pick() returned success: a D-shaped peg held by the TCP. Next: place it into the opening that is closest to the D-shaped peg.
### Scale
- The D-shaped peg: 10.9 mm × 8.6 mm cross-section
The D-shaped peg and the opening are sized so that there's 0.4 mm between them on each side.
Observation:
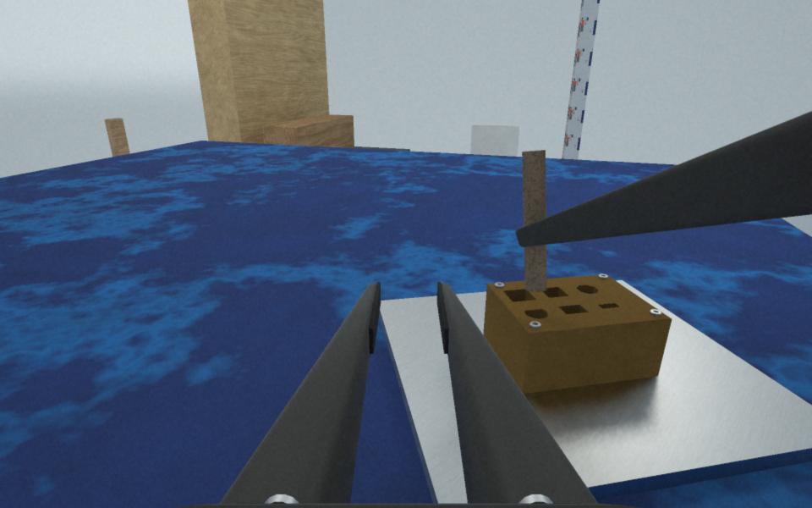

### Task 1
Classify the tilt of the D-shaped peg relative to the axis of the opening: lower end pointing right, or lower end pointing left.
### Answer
Right
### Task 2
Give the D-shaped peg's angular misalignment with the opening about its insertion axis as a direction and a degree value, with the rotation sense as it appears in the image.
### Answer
clockwise 21.0 deg
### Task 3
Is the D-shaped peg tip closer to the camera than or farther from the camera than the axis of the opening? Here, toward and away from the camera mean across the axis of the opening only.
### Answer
Farther
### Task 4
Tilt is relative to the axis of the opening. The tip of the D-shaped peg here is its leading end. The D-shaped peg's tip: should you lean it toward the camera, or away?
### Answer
away
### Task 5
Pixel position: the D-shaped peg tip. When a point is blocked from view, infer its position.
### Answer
(535, 288)
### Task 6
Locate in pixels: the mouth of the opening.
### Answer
(536, 312)
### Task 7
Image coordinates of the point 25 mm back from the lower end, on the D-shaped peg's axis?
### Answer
(535, 241)
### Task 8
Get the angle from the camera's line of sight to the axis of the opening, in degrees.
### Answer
62.8
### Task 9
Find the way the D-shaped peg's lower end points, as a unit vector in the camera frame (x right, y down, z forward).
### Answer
[0.08, 0.97, 0.24]
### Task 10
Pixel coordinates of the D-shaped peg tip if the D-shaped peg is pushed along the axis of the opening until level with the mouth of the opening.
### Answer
(533, 309)
